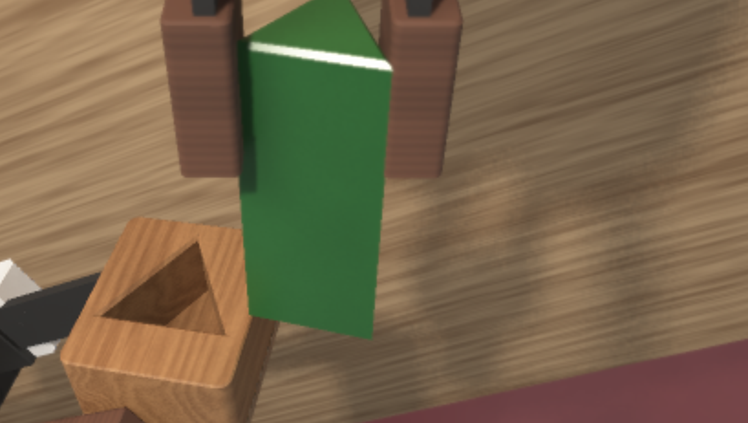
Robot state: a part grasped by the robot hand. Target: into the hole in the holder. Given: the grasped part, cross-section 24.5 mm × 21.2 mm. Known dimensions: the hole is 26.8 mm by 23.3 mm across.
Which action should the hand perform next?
Tilt the part's rear end 3° to the left, pivoting on its leading end. Shift the part 28.4 mm to the left and 10.6 mm away from the viewer. Then slide it straight in.

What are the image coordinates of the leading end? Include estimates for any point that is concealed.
(317,301)

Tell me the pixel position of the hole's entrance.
(174,292)

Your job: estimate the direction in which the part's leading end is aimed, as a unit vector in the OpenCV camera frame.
[0.00, 0.76, 0.65]

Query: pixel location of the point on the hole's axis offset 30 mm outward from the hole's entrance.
(148,189)

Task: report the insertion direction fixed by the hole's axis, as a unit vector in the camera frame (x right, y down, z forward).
[0.06, 0.77, 0.64]

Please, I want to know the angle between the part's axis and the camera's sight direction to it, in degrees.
38

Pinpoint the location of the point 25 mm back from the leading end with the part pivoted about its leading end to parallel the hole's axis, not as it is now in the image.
(311,213)

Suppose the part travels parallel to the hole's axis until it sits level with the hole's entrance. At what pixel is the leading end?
(318,307)
